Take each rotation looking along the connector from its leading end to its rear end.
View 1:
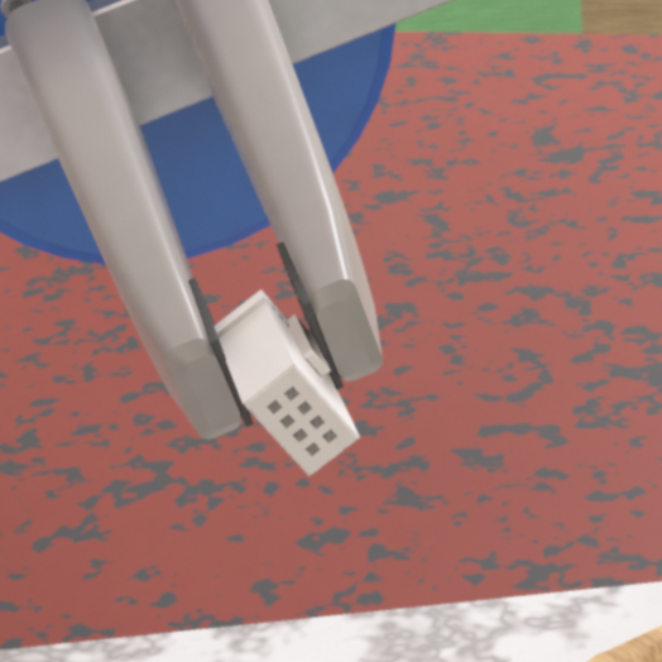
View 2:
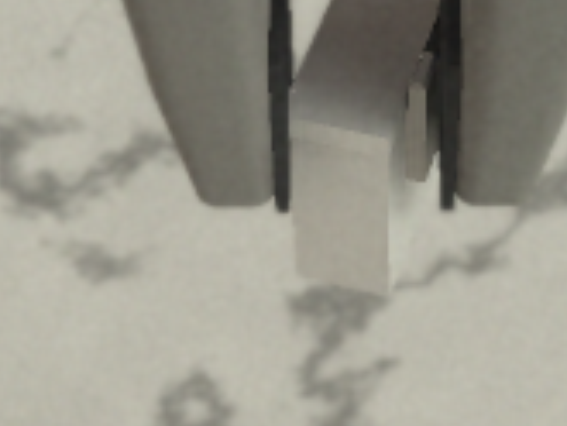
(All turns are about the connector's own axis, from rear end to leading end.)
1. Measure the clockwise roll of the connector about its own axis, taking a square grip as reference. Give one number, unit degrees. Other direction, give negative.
-17
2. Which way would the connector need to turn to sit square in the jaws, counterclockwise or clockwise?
clockwise
